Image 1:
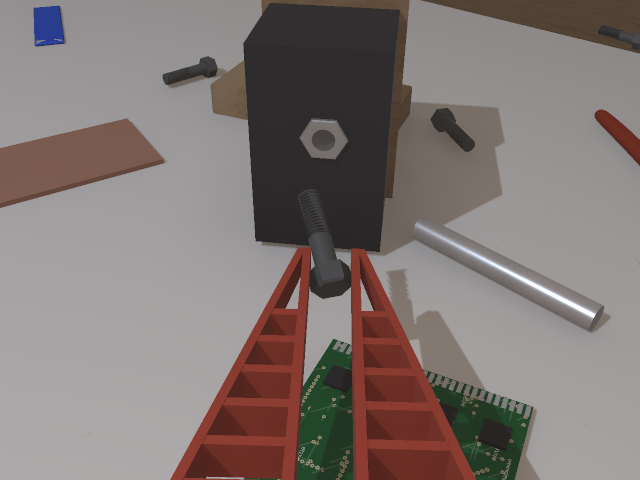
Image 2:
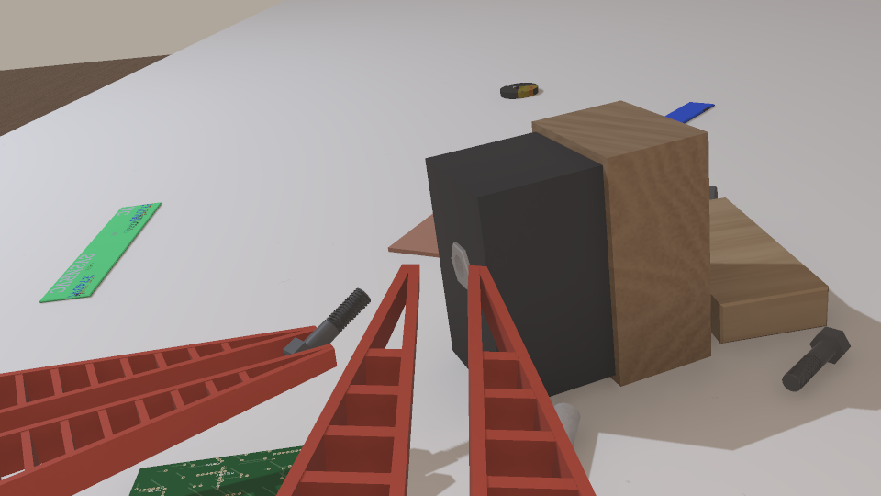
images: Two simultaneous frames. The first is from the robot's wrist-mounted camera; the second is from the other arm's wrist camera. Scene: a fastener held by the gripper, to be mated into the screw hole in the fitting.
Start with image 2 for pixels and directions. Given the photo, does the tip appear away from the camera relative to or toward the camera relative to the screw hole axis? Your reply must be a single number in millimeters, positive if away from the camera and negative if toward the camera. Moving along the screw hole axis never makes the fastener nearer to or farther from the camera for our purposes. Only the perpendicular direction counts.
0.3

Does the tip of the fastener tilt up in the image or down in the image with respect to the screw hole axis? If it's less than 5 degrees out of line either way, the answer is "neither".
Up

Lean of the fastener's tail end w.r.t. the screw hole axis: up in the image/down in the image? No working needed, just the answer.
Down

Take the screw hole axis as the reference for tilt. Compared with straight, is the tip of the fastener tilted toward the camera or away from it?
The tip is tilted 10° away from the camera.

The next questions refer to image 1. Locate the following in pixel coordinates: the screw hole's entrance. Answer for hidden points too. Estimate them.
[323, 140]

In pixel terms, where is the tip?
[308, 195]

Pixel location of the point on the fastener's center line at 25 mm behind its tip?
[329, 276]

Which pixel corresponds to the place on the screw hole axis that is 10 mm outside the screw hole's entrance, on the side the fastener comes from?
[319, 156]

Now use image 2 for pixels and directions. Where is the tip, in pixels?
[363, 294]

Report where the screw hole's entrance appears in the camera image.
[459, 266]

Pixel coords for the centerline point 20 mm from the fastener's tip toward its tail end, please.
[316, 342]

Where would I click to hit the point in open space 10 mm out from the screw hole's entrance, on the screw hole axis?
[428, 275]

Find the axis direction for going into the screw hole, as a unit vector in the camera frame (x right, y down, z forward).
[0.93, -0.25, 0.27]

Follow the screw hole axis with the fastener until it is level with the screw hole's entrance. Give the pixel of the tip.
[459, 268]

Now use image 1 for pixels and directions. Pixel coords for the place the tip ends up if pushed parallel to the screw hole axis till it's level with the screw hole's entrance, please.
[323, 142]

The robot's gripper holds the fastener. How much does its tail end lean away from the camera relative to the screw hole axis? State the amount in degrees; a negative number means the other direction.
18

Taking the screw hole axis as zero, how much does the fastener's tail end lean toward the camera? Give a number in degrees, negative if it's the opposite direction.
-18

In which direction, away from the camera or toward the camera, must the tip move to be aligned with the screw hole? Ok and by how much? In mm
Toward, 0.5 mm
